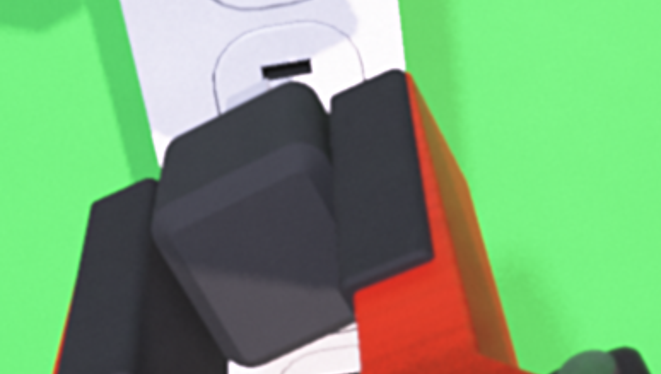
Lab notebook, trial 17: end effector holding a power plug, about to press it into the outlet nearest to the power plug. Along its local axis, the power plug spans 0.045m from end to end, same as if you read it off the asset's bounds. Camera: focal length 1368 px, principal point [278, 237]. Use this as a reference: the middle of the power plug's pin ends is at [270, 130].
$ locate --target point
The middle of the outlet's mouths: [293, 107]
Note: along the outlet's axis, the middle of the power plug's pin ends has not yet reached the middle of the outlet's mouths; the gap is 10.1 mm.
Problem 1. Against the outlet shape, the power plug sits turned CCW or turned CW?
CCW
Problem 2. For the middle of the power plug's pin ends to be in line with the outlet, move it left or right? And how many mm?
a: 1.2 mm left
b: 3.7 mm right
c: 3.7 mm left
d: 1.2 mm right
b
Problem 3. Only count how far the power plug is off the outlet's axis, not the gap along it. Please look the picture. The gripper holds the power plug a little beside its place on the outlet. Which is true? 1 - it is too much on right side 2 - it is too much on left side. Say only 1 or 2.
2
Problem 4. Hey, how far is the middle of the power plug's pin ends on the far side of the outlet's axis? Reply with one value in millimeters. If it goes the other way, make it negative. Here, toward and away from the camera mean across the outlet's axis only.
-2.7
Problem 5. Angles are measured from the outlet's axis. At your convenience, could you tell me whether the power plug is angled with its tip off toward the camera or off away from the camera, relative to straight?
Away
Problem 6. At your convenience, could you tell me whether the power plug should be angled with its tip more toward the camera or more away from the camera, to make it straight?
Toward
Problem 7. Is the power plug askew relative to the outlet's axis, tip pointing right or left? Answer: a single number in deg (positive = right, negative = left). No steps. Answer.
+1.2
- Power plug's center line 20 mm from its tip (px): [271, 184]
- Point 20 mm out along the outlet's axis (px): [303, 180]
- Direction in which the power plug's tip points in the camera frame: [-0.02, -0.41, 0.91]
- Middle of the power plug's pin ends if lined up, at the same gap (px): [298, 143]
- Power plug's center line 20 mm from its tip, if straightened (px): [278, 208]
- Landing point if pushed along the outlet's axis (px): [266, 95]
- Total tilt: 10.5°
